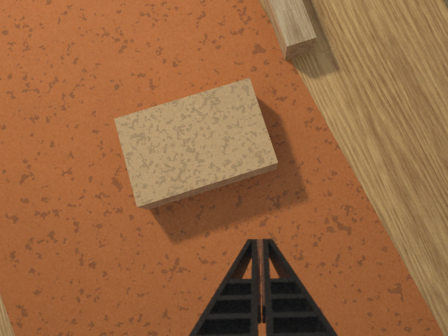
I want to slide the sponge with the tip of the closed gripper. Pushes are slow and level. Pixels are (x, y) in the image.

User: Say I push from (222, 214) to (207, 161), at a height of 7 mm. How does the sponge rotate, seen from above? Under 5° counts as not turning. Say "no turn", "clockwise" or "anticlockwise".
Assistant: no turn
